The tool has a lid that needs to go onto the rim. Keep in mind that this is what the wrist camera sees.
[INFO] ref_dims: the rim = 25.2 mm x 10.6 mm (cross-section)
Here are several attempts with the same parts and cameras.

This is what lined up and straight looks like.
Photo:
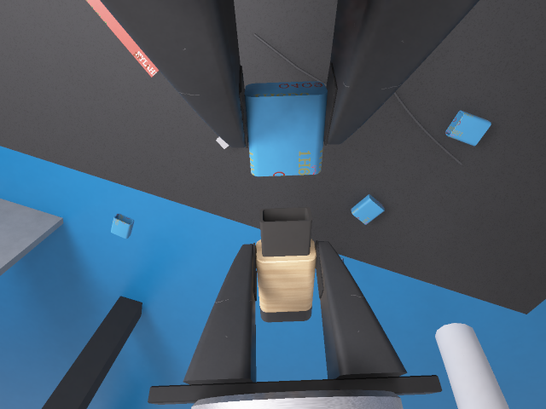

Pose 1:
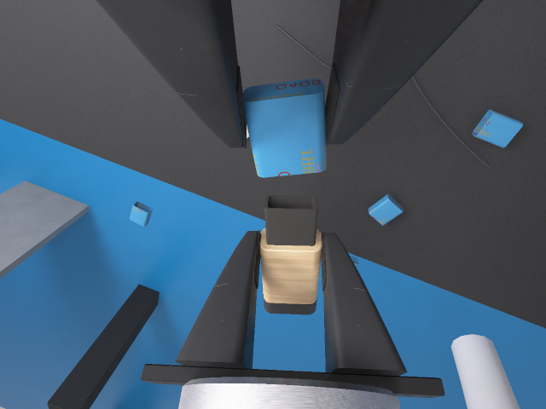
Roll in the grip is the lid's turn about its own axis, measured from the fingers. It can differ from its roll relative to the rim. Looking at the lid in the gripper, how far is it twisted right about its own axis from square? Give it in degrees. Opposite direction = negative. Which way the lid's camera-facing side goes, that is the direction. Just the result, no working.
-3

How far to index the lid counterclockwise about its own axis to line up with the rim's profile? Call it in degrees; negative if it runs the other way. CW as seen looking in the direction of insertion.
-1

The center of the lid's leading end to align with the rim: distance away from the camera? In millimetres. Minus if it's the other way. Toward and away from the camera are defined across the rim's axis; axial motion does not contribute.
0

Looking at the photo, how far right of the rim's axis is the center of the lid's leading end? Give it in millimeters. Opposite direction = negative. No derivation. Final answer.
0

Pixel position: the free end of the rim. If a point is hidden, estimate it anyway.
(291, 202)

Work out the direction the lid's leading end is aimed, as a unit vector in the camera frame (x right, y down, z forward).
[0.14, 0.75, 0.65]

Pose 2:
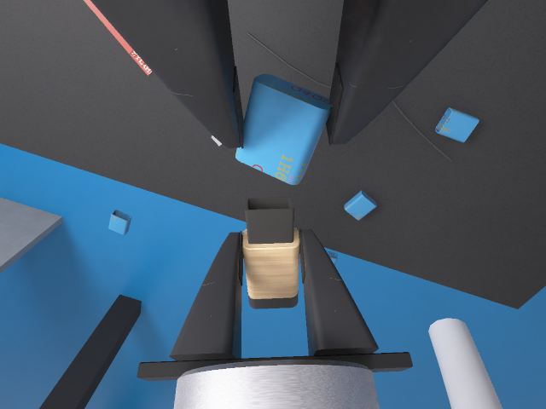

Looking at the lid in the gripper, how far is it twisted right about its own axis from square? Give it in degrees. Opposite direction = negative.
-22

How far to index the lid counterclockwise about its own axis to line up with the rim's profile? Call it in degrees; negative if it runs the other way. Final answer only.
22

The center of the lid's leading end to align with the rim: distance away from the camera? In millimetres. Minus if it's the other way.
10

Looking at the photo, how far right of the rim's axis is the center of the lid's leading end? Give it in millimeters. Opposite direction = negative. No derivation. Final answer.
1

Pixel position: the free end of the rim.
(269, 203)

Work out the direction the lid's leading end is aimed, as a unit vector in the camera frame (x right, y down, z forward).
[-0.28, 0.75, 0.60]

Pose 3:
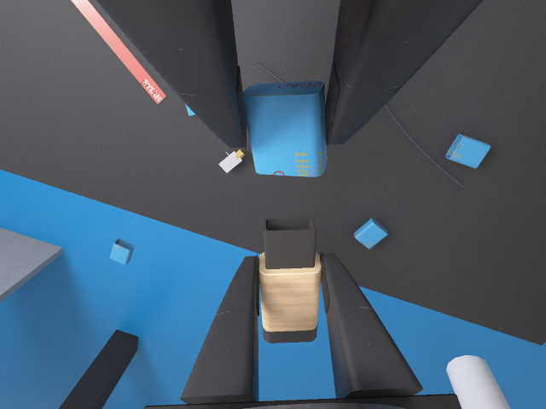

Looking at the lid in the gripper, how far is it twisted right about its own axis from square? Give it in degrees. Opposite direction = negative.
-19

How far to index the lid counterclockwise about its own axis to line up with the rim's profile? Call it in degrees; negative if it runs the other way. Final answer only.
20

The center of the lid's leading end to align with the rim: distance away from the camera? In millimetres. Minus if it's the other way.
-2

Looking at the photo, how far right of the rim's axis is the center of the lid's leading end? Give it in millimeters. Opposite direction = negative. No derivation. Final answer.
1

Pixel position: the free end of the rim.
(289, 223)

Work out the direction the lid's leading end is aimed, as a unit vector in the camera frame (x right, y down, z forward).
[0.13, 0.80, 0.59]

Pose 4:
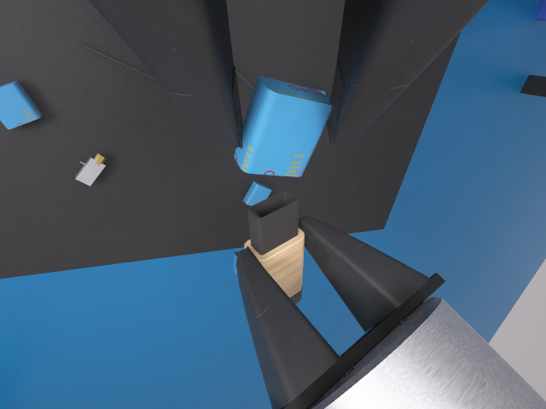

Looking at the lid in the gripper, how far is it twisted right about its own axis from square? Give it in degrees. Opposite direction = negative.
21

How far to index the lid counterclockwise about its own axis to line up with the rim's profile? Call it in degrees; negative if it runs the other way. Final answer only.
14

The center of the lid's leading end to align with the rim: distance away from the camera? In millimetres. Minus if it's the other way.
3

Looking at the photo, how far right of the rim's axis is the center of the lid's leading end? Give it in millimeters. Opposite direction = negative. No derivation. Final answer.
-2

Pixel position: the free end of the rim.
(273, 203)

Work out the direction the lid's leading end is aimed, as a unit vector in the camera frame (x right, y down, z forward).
[-0.33, 0.76, 0.56]
